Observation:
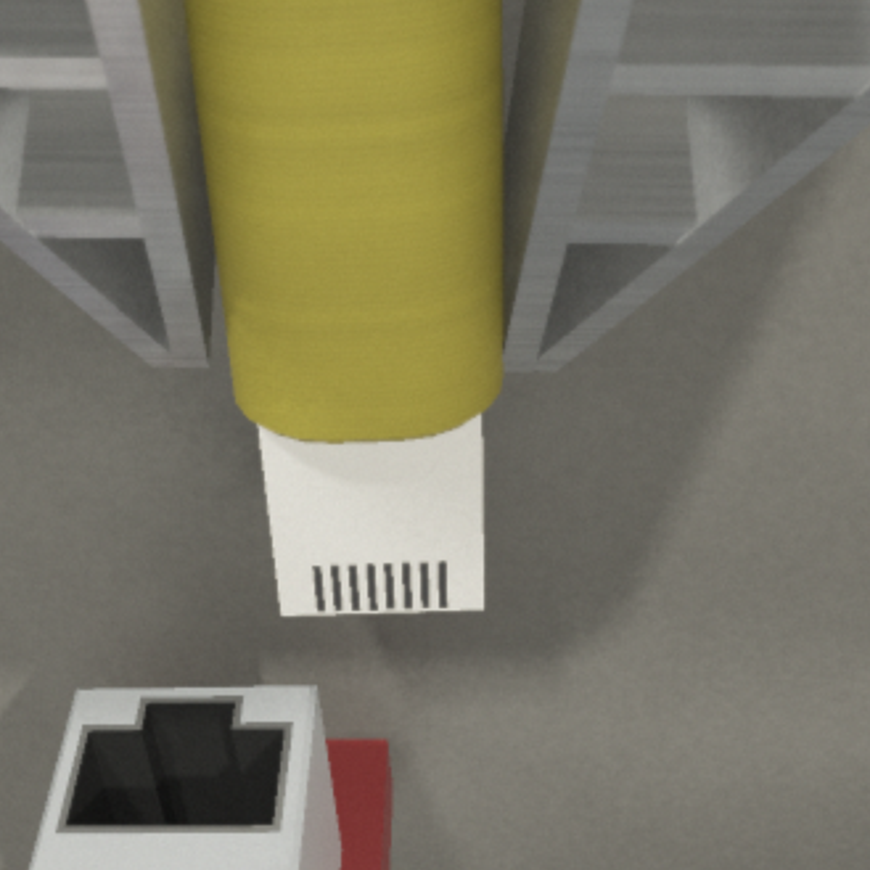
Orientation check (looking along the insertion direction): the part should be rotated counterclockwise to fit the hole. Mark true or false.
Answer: False
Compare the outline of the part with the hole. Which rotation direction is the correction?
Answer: Clockwise
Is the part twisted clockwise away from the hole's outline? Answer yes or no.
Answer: No
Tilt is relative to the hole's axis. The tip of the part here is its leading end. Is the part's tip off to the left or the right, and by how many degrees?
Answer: The left, 2°
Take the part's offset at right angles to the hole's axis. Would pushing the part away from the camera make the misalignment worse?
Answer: Yes
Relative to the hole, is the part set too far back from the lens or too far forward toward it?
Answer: Too far back from the lens, 5 mm.
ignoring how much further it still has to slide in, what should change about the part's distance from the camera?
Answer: make it closer
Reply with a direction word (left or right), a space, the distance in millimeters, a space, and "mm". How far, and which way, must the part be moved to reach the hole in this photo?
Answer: left 14 mm
